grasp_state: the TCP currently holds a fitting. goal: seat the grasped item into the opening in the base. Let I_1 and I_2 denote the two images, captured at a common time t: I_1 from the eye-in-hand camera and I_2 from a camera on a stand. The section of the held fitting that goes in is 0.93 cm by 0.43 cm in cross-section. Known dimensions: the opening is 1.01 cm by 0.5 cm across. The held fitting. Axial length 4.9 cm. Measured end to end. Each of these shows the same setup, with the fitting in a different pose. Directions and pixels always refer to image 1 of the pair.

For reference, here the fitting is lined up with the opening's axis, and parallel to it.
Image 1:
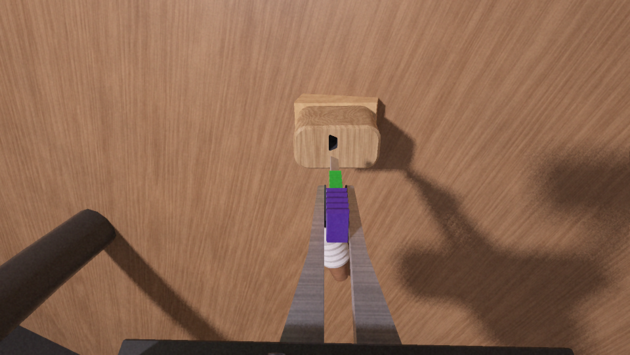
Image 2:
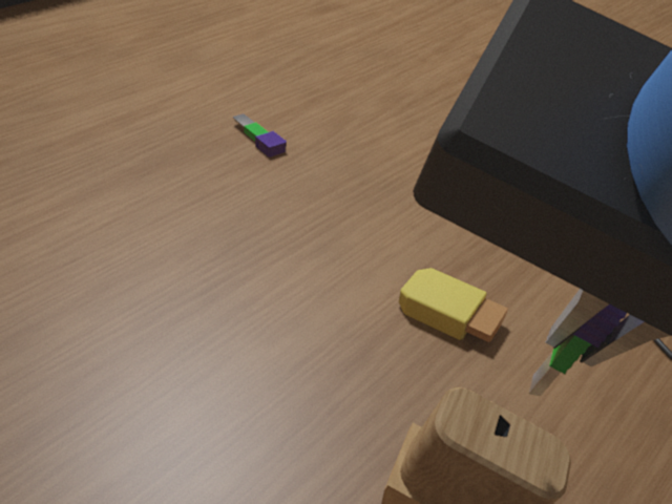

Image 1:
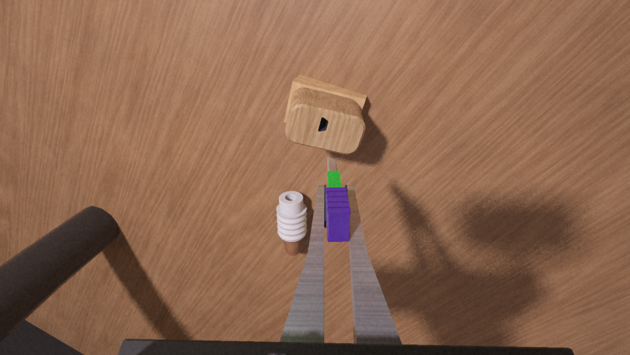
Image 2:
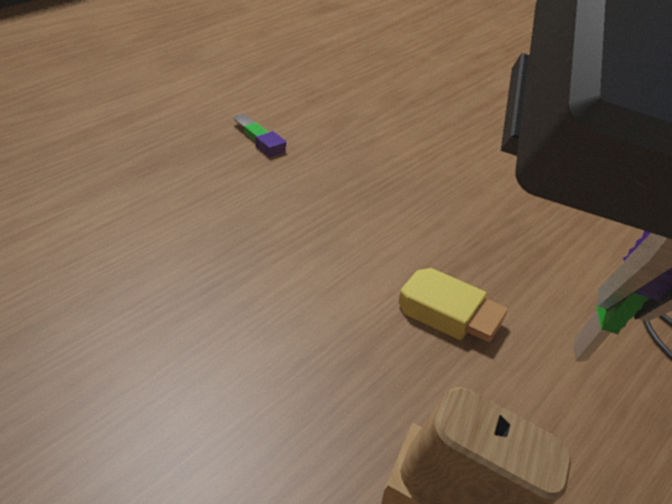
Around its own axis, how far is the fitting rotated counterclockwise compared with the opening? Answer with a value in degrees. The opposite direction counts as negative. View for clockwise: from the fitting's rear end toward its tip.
15

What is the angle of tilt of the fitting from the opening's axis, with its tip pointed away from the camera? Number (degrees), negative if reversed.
2

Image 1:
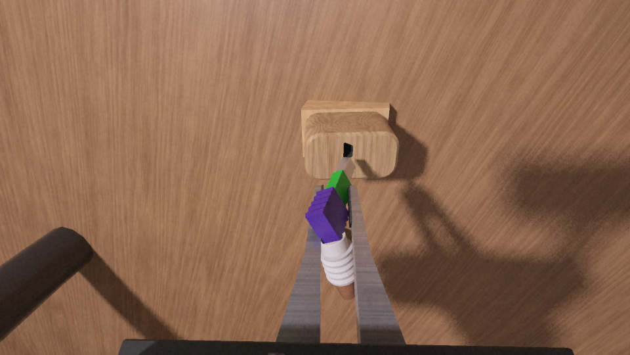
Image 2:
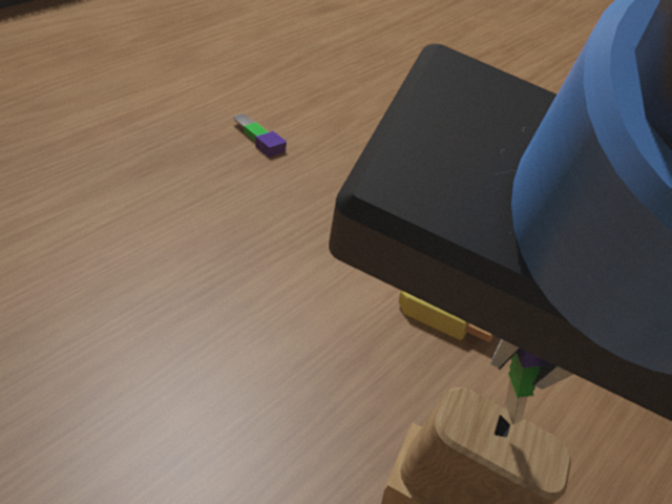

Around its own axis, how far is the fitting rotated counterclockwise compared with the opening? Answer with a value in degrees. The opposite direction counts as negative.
29

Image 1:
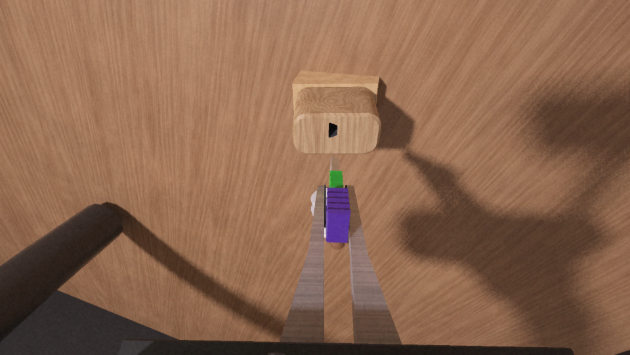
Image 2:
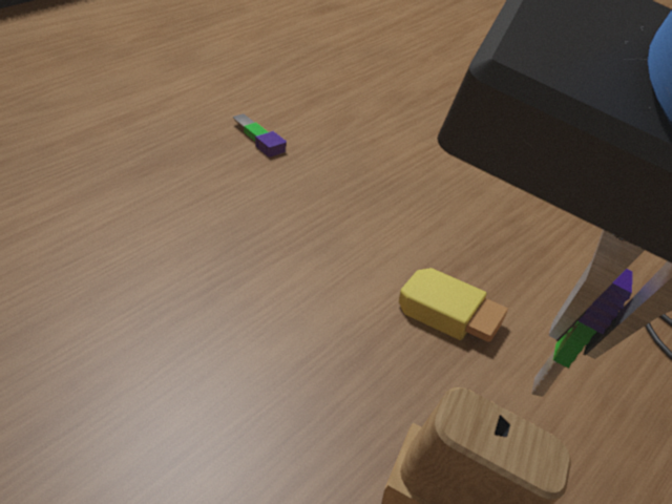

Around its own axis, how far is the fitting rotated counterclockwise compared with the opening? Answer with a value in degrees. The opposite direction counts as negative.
-2

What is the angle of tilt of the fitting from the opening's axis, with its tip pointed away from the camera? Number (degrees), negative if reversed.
9
